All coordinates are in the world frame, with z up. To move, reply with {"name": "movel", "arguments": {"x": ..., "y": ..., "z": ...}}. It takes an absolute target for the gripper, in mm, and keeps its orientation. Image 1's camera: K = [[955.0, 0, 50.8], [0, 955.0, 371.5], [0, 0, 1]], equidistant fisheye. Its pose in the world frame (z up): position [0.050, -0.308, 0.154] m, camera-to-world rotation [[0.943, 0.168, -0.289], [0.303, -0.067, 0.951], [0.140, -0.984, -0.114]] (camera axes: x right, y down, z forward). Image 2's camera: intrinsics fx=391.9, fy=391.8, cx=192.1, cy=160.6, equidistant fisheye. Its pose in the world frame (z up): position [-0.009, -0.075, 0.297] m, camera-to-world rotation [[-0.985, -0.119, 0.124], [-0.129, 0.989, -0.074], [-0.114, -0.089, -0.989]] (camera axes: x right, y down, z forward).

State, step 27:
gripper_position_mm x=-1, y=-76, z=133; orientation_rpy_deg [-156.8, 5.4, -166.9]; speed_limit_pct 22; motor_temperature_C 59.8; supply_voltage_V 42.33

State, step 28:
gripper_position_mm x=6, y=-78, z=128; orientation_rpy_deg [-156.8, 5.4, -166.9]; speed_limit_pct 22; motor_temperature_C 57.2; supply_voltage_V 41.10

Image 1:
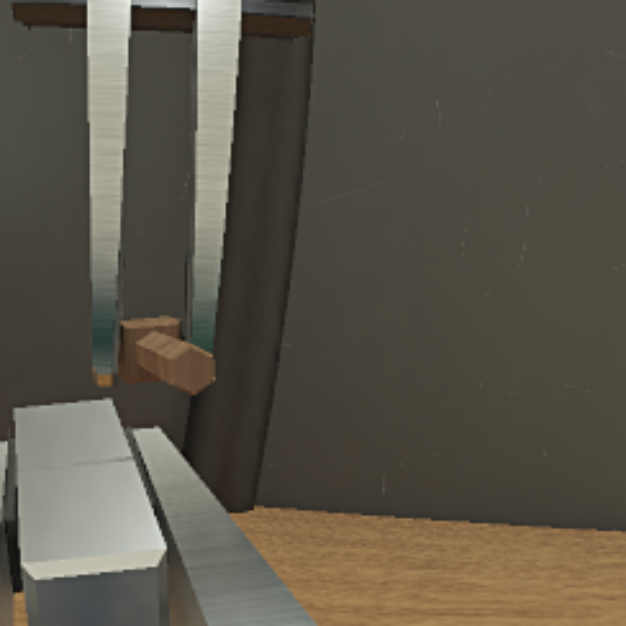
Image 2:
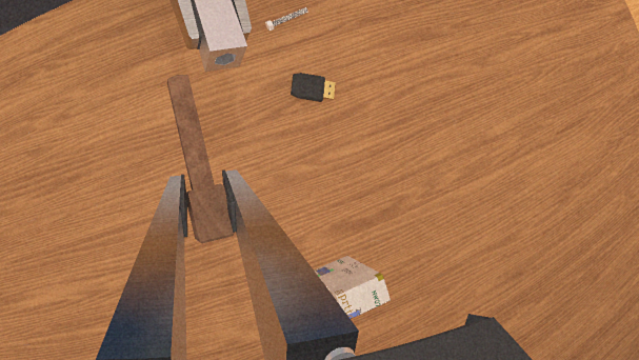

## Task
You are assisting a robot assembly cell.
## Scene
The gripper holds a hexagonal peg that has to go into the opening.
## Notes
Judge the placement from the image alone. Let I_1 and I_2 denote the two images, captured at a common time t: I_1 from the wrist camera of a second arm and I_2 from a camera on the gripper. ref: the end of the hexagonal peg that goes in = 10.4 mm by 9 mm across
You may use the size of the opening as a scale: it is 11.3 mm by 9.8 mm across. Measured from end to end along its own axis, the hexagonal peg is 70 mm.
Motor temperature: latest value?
57.2 C

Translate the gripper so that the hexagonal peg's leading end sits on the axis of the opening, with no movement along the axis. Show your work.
Now at x=6, y=-78, z=128
Move by x=-22, y=-6, z=-16
x: 6 - 22 = -16
y: -78 - 6 = -84
z: 128 - 16 = 112
=> {"name": "movel", "arguments": {"x": -16, "y": -84, "z": 112}}

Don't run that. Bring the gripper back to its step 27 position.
{"name": "movel", "arguments": {"x": -1, "y": -76, "z": 133}}

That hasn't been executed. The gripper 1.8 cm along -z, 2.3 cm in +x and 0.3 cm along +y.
{"name": "movel", "arguments": {"x": 29, "y": -75, "z": 110}}
